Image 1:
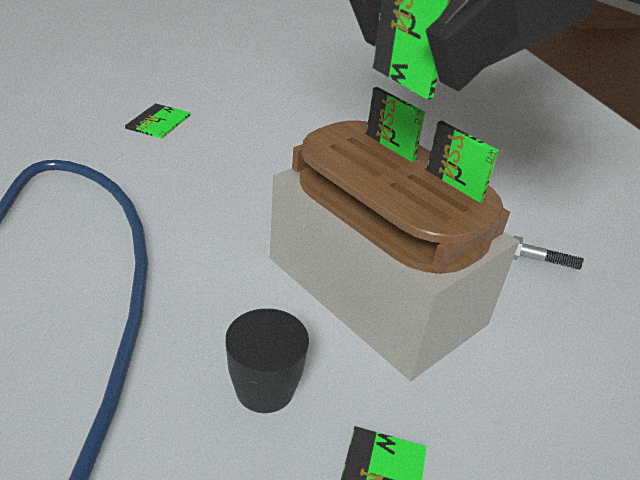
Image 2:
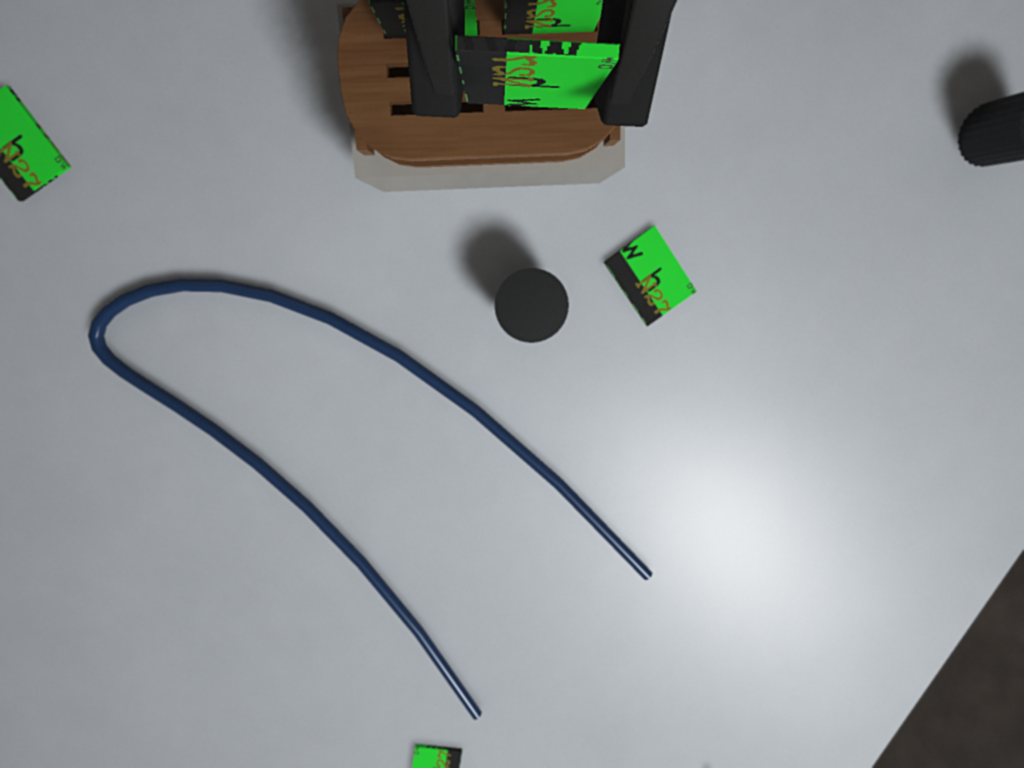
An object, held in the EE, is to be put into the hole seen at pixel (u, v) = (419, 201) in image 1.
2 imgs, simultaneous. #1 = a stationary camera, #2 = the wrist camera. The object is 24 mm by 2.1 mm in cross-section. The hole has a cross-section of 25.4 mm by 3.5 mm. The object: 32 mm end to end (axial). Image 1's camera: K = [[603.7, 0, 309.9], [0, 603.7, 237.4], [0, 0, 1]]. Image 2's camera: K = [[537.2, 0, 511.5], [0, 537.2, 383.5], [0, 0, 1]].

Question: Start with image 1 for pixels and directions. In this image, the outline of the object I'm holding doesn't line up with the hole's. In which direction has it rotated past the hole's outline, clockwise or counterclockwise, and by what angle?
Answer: Clockwise, 5°.
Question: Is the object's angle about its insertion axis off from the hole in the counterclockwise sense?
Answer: No.
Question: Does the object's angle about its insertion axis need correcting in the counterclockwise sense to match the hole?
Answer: Yes.
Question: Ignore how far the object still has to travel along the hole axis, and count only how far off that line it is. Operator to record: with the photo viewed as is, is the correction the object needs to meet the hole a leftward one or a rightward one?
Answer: Rightward
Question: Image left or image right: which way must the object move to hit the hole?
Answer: Image right
